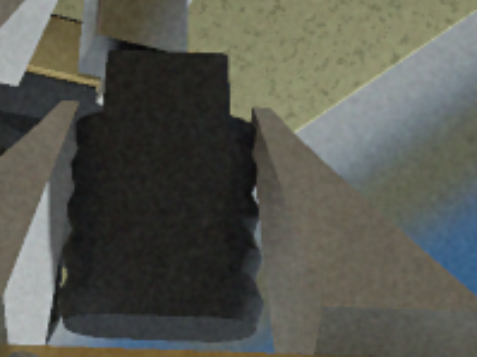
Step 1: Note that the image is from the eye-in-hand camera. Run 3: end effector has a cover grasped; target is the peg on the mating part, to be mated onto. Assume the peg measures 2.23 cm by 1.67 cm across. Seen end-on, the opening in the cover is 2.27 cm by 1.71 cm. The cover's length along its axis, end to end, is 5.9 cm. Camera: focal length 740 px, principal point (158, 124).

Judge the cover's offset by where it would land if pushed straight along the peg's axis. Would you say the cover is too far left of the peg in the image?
No
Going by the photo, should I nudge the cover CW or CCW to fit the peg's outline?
Nudge it 20° CW.
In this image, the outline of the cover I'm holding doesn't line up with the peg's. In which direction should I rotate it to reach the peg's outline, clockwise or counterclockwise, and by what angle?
Clockwise, 20°.
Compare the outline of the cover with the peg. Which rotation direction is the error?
Counterclockwise
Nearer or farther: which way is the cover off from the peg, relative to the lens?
Farther
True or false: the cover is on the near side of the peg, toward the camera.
False
